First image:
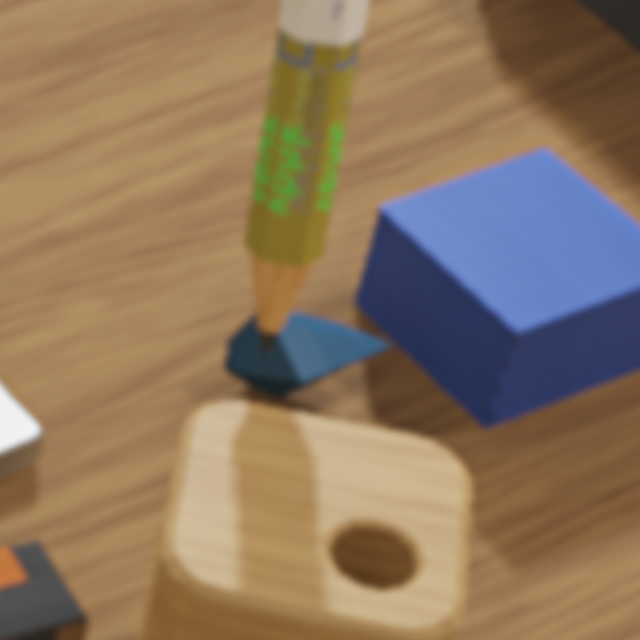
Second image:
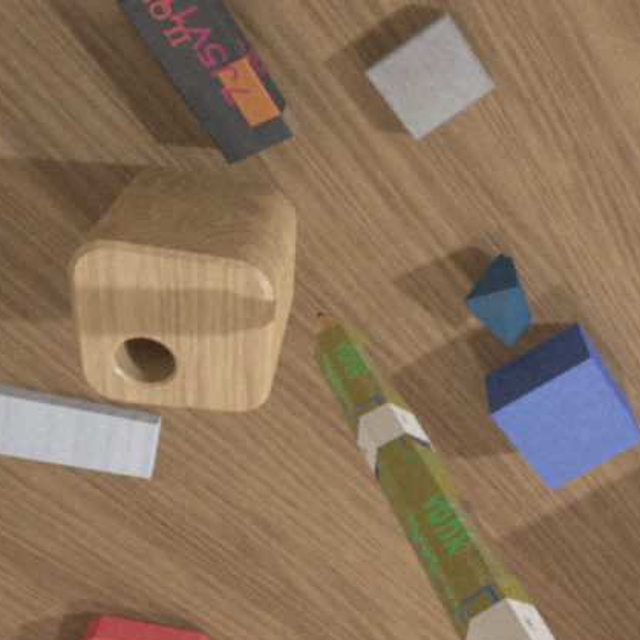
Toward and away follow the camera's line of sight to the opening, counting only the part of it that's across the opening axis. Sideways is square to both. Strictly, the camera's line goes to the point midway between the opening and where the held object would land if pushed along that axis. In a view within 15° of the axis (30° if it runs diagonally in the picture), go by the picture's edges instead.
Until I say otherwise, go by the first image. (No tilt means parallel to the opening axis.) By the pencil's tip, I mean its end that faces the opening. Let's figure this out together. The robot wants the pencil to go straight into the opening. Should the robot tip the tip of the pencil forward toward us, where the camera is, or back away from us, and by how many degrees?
Back away from us, 17 degrees.
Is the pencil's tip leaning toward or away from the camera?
It's leaning toward the camera.
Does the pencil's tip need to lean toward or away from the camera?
It needs to lean away from the camera.
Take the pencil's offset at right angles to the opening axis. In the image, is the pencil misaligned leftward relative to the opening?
Yes
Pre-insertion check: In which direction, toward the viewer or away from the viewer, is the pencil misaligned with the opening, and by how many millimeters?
Away from the viewer, 31.1 mm
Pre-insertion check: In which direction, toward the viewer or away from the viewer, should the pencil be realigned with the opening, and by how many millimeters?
Toward the viewer, 31.1 mm
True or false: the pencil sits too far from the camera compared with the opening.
True
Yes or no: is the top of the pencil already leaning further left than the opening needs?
yes
